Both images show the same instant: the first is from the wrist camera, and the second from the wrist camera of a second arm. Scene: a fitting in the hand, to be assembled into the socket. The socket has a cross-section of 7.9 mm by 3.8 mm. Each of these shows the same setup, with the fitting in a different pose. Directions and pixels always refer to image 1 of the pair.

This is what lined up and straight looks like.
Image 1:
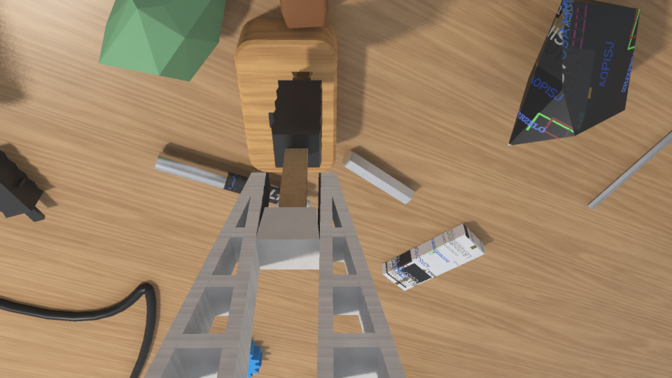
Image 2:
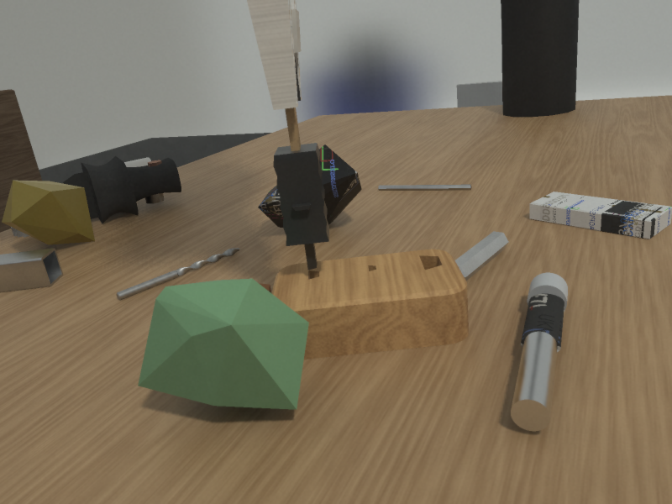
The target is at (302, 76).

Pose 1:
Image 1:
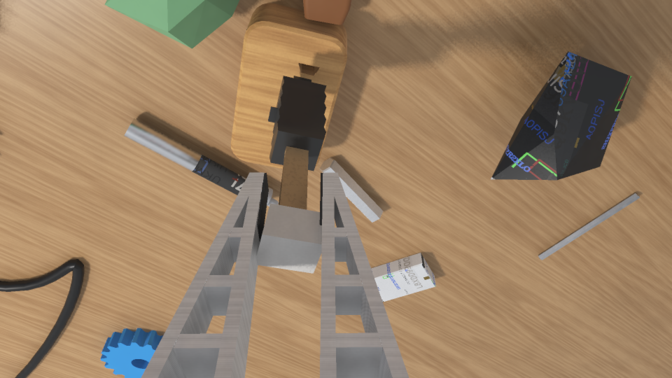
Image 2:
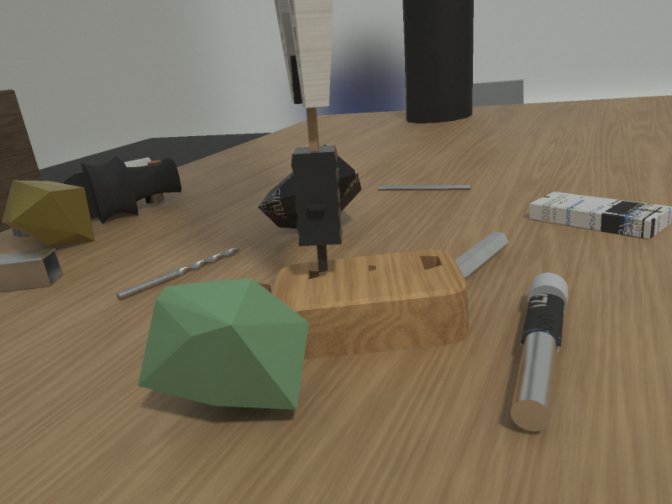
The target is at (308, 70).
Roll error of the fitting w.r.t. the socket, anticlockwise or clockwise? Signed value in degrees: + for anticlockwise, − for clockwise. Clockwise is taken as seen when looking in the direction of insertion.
-2
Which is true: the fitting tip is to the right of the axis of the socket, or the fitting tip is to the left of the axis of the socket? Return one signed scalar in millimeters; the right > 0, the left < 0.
-1.8
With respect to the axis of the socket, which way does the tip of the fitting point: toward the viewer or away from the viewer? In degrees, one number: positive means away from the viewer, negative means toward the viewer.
-3

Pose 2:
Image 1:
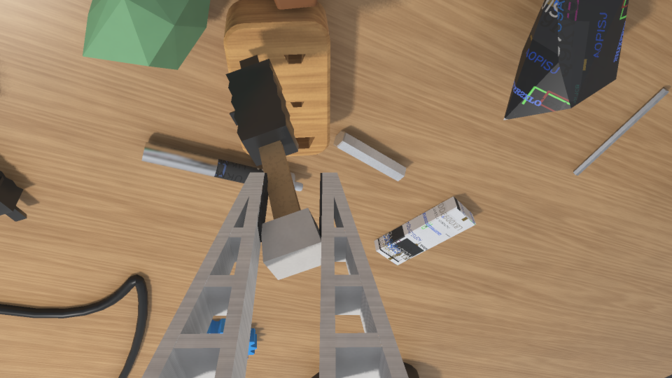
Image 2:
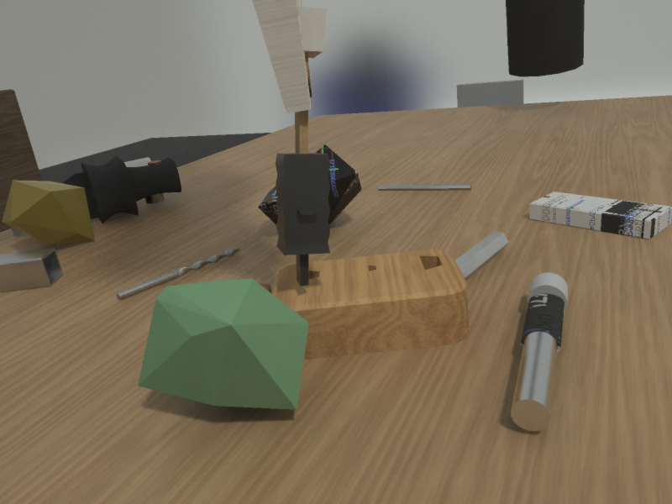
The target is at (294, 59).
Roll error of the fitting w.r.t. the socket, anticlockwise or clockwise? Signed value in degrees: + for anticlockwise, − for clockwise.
15
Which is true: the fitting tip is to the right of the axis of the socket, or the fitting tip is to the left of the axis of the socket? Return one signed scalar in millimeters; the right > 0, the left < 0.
-16.1
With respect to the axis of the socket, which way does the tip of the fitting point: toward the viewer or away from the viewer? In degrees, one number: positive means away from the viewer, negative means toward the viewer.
-6
